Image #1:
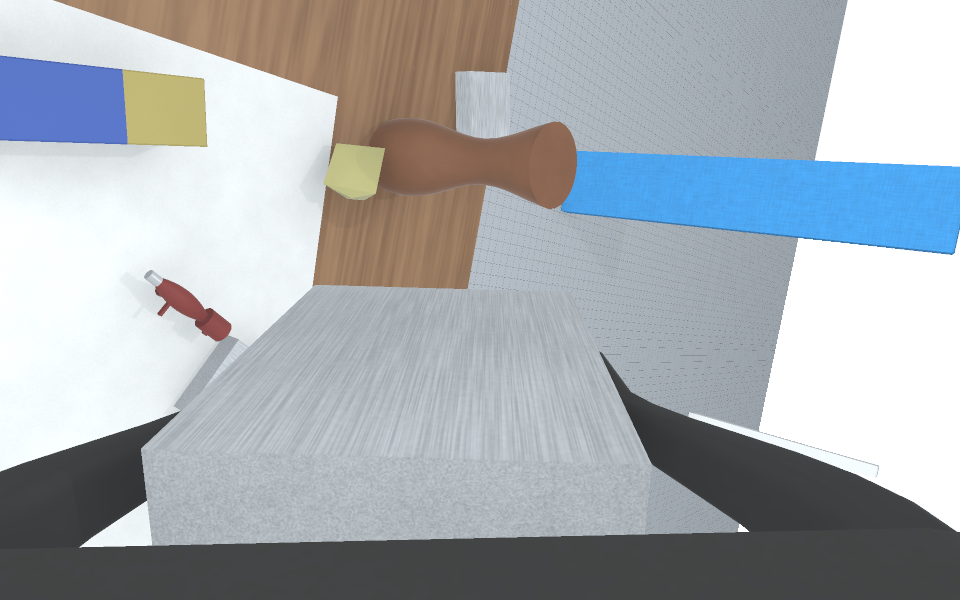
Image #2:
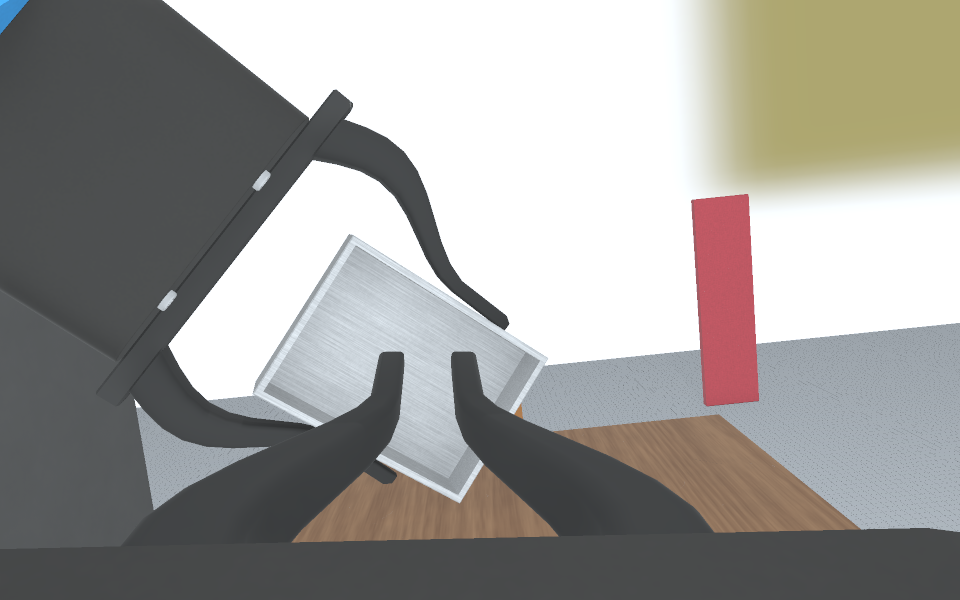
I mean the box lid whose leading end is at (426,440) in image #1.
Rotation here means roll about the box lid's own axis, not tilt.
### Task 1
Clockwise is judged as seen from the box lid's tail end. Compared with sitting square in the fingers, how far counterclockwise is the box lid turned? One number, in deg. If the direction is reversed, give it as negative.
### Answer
-5.1
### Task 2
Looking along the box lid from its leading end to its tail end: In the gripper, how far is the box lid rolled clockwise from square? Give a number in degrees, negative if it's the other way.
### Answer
-5.1
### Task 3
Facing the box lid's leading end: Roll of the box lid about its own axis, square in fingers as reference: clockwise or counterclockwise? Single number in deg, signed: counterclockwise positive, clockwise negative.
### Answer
5.1
